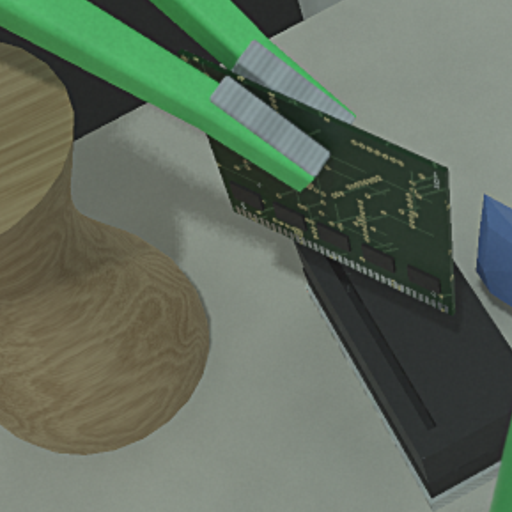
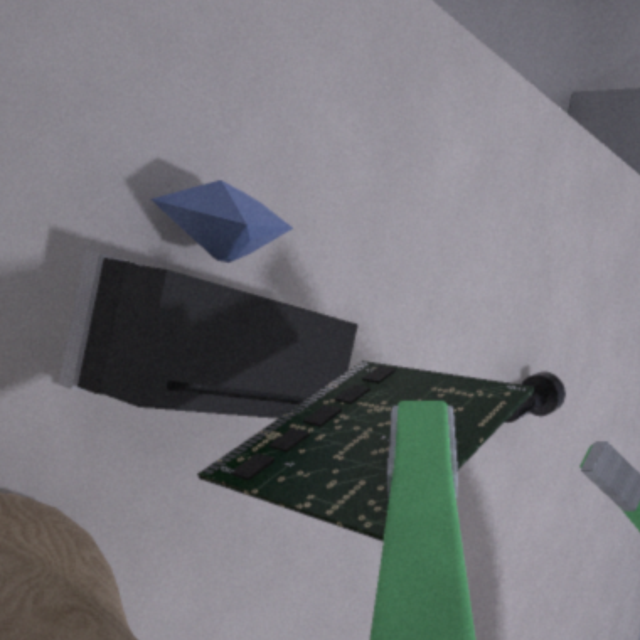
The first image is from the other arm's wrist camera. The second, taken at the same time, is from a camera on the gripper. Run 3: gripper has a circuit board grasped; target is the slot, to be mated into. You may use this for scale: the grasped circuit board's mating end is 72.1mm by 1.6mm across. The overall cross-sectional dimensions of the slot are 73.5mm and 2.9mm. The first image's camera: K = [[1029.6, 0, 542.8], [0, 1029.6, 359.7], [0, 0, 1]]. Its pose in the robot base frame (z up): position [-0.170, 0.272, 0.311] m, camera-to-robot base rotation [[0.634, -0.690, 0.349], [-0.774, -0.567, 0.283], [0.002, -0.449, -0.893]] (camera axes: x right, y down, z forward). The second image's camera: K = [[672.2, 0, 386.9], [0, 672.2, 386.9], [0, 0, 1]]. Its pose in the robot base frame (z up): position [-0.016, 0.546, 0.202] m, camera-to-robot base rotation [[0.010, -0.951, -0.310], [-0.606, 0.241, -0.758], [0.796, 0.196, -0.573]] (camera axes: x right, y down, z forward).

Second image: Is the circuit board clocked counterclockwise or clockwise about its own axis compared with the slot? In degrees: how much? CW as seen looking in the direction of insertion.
32° counterclockwise
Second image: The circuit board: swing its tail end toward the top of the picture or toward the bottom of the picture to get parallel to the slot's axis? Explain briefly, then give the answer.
Leading end at (290, 412)
50 mm back along its center line: (431, 444)
If it were straight, that would be at (429, 454)
The difference has a component of 10.7 px toward the top of the picture
At about 3.91 px/mm, that's 10.7 / 3.91 = 2.7 mm
Its tail end leans asin(2.7 / 50) = 3° that way, so its leading end points toward the bottom of the picture
=> Down
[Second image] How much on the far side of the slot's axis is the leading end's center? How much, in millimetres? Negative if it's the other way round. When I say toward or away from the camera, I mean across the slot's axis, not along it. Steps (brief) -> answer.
The second image: leading end at (290, 412), slot at (258, 395)
The first image: leading end at (342, 261), slot at (374, 330)
Let g be the gap along the axis, d the offset away from the second image's camera, and s the offset downward in the second image
s ≈ 2.1 mm
In the second image it looks 10.2 mm out along the axis: 0.7 g + 0.71 d = 10.2
In the first image it looks 21.4 mm out along the axis: 0.49 g - 0.87 d - 0.07 s = 21.4
Solving: g = 25.3 mm, d = -10.5 mm
=> -10.5
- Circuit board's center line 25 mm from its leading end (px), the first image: (330, 207)
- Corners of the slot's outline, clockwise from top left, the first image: (318, 244), (326, 240), (436, 425), (427, 430)
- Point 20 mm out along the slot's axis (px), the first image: (364, 297)
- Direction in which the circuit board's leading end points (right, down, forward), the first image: [-0.05, 0.48, 0.88]
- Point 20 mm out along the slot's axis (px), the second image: (302, 408)
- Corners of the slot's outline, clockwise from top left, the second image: (168, 380), (329, 400), (327, 407), (166, 390)
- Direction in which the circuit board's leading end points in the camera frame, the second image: [-0.80, -0.14, 0.58]
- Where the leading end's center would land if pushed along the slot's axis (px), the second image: (234, 395)
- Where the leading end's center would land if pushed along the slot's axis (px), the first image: (356, 305)
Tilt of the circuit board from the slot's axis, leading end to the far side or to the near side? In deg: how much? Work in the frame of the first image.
1° to the near side
